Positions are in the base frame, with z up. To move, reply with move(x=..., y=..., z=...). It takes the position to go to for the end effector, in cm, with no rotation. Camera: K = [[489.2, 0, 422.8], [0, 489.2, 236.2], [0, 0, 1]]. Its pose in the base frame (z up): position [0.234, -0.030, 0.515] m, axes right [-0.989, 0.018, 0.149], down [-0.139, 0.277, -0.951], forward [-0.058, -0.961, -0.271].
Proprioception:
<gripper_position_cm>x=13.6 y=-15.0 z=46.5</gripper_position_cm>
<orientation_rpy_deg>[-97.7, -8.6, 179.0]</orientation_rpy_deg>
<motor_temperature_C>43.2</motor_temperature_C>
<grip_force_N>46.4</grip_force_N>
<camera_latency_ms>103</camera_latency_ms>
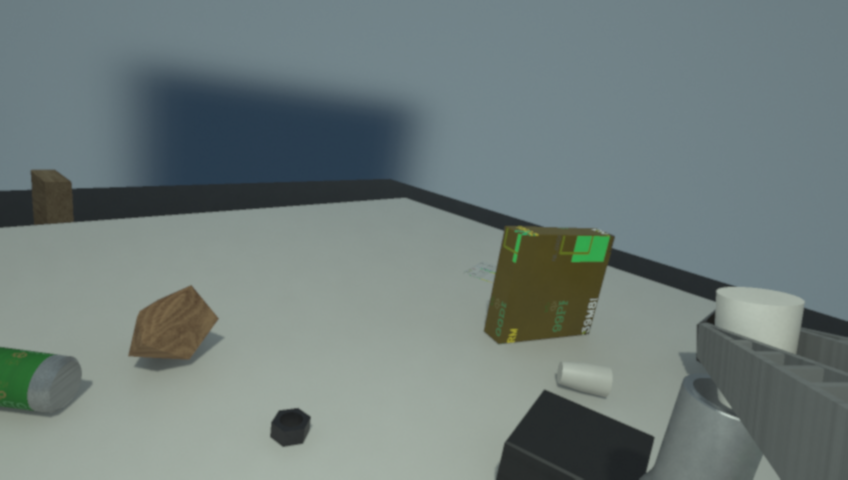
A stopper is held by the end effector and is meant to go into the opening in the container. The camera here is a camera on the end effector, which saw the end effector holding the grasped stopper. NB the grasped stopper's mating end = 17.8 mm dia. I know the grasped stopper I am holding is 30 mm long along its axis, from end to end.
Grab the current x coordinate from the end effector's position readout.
13.6
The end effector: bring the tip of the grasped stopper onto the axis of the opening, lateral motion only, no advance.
move(x=13.6, y=-15.7, z=46.5)
